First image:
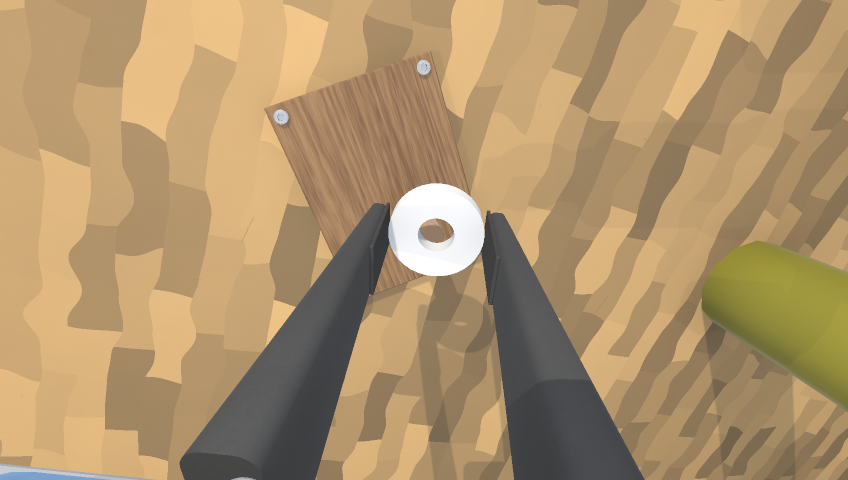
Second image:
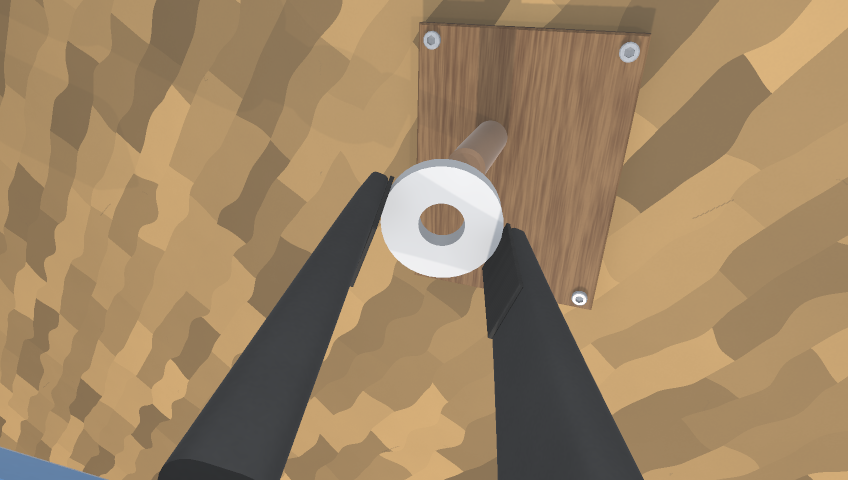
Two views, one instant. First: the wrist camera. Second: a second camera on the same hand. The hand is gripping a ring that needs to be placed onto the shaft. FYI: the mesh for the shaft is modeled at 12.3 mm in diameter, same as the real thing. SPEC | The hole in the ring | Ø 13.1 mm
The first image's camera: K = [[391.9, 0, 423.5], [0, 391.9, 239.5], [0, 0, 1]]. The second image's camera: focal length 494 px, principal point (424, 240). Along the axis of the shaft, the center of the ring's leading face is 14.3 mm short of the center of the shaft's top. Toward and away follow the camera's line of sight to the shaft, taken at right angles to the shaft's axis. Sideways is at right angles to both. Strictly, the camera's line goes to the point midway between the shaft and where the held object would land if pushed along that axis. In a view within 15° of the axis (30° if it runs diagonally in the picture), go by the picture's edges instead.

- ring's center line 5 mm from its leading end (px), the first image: (436, 233)
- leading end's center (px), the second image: (442, 215)
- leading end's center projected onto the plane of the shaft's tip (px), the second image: (455, 197)
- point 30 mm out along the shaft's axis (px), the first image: (448, 270)
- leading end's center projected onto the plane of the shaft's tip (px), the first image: (429, 215)
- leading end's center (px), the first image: (436, 227)
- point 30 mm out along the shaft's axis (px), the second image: (434, 205)
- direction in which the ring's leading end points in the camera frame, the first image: [0.06, -0.45, 0.89]
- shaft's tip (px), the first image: (430, 238)
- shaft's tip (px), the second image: (464, 168)
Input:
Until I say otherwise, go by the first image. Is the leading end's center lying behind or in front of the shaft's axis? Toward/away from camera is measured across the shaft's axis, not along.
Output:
in front
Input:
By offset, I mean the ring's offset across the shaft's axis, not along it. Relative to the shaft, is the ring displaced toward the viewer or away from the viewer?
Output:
Toward the viewer
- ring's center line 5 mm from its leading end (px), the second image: (441, 222)
